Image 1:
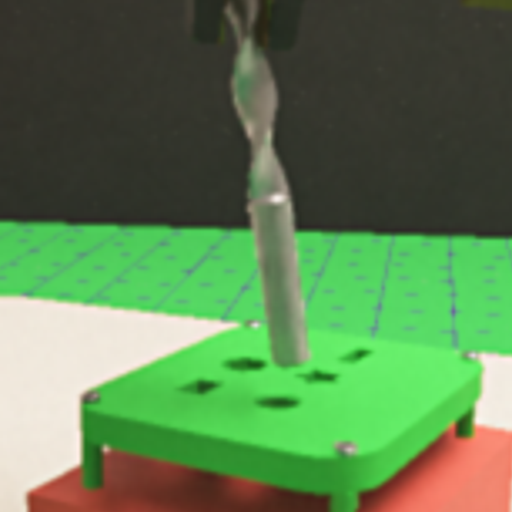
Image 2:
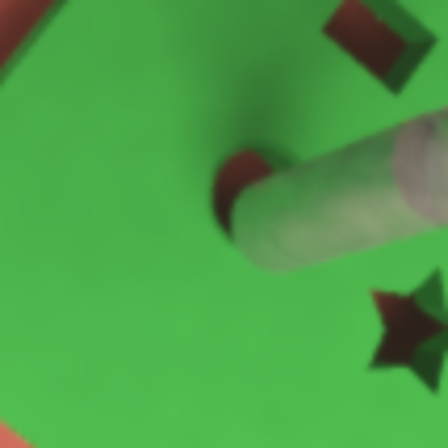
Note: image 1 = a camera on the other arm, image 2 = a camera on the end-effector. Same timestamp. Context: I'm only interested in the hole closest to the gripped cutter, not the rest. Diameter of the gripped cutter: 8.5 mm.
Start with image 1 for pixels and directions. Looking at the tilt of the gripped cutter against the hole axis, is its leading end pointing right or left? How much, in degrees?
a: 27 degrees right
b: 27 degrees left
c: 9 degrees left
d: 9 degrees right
d
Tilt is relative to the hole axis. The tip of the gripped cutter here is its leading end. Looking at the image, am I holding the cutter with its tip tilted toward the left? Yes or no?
No
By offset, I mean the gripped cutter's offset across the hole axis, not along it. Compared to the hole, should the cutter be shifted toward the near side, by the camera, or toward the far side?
Toward the far side, 1.5 mm.
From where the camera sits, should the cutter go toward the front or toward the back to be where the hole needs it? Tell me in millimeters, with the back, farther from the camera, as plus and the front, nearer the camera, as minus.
+1.5 mm
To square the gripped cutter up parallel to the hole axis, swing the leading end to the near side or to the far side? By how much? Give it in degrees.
1 degree to the far side
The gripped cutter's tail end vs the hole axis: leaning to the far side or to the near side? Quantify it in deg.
1 degree to the far side
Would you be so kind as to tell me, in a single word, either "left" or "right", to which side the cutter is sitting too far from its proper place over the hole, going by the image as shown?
right
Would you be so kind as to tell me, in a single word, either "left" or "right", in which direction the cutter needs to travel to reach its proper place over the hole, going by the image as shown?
left
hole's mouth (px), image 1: [277, 400]
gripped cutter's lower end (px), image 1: [291, 363]
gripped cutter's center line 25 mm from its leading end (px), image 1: [276, 248]
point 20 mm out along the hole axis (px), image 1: [279, 311]
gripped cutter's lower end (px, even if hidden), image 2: [272, 226]
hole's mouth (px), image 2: [260, 197]
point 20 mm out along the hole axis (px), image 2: [336, 199]
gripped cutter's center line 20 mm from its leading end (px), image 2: [361, 195]
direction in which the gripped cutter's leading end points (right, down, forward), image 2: [-0.31, 0.24, 0.92]
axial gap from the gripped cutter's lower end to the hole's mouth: 9.0 mm
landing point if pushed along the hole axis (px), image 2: [240, 224]
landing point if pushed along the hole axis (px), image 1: [291, 403]
